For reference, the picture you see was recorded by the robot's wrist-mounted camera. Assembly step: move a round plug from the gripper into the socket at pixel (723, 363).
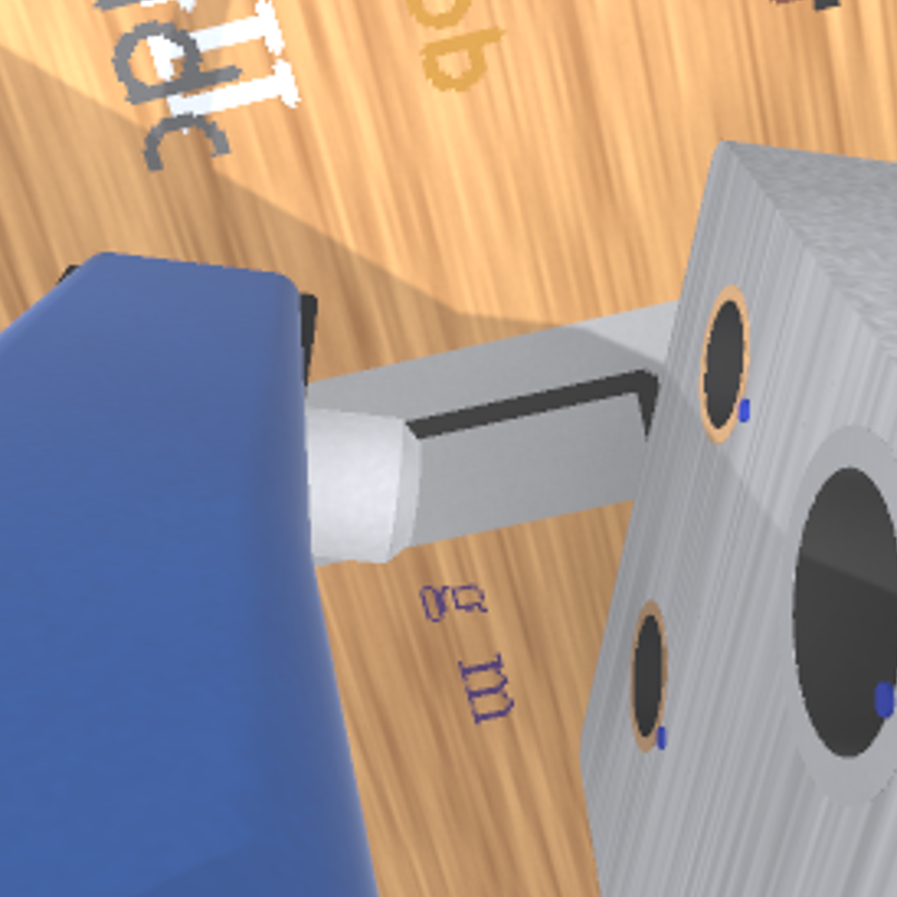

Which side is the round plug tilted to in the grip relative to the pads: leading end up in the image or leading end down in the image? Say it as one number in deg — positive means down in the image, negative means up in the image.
0
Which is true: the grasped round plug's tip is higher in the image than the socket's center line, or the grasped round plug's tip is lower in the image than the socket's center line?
Lower
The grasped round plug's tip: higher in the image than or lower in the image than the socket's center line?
Lower
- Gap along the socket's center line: 27.4 mm
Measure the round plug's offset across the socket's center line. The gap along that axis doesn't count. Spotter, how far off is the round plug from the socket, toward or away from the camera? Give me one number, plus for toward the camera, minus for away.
+11.1 mm
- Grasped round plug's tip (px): (414, 493)
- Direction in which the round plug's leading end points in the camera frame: [0.99, 0.13, 0.05]
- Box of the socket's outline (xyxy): [704, 299, 744, 428]
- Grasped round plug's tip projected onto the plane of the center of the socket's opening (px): (750, 532)
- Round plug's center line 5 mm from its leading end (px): (352, 485)
